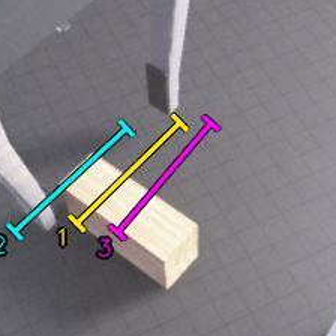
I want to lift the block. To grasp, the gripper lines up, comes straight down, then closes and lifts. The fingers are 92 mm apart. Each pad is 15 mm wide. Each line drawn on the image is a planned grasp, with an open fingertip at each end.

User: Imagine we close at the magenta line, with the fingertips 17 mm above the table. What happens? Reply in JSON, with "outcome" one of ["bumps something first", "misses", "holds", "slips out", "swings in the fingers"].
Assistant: {"outcome": "bumps something first"}
